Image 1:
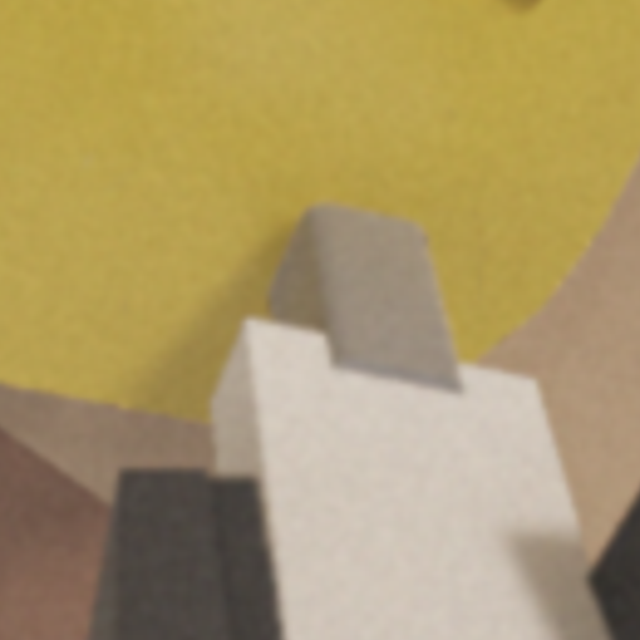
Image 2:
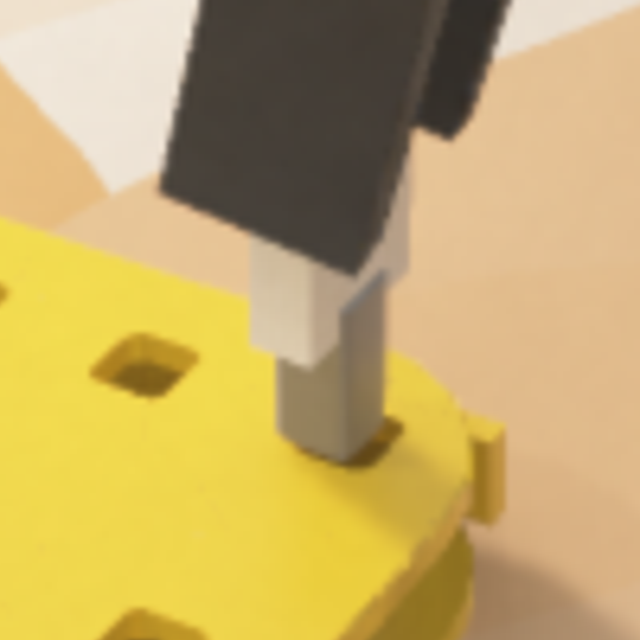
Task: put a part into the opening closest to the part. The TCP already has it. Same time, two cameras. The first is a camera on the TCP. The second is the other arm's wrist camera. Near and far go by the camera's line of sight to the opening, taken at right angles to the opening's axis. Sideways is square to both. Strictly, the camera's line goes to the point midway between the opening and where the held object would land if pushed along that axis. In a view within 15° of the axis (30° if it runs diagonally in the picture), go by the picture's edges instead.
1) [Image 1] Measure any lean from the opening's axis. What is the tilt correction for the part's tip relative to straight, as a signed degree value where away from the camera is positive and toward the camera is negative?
+2.0°

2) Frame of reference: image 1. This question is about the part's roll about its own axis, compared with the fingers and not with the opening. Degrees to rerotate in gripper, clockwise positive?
-10.9°

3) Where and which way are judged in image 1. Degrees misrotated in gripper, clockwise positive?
+10.9°

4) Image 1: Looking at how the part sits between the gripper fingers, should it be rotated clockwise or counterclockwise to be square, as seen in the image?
Counterclockwise

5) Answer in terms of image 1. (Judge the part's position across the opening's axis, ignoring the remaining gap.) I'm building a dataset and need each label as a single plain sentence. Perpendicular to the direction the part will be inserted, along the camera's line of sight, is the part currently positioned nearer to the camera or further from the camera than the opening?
It is positioned nearer to the camera.
